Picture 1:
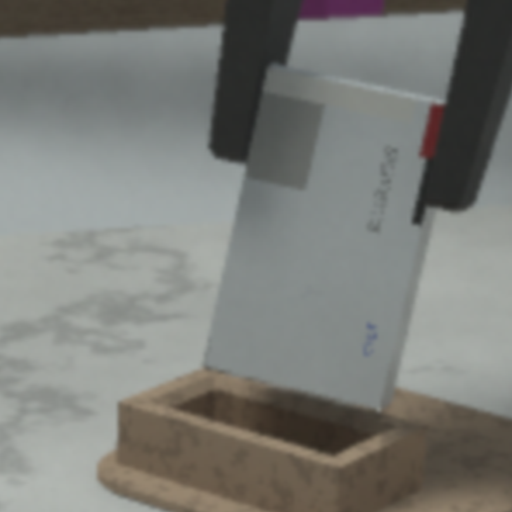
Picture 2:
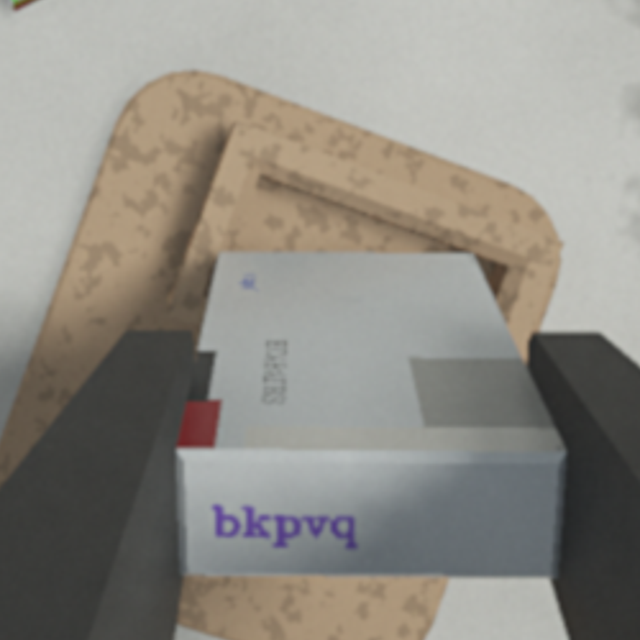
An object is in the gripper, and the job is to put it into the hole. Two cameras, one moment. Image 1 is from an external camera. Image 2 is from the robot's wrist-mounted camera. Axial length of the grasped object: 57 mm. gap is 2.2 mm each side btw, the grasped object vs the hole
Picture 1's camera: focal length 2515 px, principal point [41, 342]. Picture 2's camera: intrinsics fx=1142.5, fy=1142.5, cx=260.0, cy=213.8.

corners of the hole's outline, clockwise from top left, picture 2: [261, 174], [513, 266], [472, 379], [219, 289]
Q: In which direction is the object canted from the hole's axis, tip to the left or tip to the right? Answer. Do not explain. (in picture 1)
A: left
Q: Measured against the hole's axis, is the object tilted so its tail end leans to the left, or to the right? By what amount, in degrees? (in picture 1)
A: right, 10°
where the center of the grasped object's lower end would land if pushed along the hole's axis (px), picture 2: [339, 291]
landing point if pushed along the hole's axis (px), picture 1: [294, 413]
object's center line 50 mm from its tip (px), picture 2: [364, 478]
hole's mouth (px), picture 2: [368, 277]
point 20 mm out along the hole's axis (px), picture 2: [397, 291]
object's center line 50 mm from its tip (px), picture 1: [356, 122]
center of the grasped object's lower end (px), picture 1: [295, 388]
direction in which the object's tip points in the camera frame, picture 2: [0.03, -0.27, 0.96]
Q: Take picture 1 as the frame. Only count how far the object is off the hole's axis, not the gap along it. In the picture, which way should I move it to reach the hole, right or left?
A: left
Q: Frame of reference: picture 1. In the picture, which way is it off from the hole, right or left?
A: right
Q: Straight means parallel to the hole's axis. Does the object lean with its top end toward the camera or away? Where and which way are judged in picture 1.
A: away
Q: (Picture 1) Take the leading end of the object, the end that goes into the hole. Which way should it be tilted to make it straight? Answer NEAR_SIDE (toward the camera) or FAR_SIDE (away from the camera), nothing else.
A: FAR_SIDE
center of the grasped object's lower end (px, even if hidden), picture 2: [344, 295]
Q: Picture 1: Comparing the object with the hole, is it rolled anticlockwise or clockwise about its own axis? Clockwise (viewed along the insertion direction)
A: anticlockwise
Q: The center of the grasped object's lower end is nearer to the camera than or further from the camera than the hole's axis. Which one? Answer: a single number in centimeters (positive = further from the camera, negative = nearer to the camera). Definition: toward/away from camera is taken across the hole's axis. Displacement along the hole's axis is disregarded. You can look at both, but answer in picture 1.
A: +0.08
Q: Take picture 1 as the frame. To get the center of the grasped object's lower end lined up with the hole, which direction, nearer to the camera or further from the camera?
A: nearer
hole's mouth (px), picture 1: [270, 413]
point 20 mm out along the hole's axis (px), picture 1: [275, 310]
